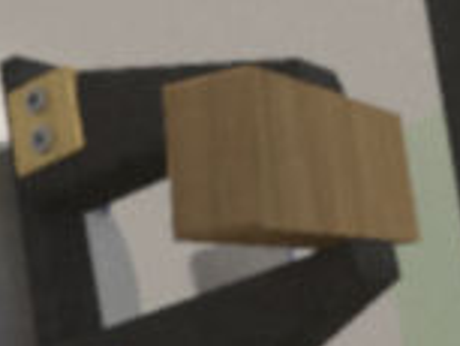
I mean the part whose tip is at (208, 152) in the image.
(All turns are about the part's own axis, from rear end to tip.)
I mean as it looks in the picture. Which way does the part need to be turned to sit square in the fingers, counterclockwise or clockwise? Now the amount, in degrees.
10.7 deg counterclockwise
